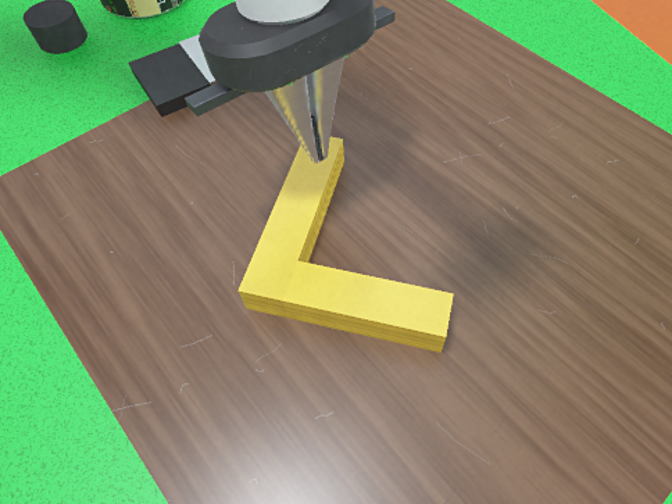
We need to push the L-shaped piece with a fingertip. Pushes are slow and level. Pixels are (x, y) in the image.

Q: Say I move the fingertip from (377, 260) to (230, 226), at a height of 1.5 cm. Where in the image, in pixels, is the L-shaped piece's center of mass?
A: (325, 252)

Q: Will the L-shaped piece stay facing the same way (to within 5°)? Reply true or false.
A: true
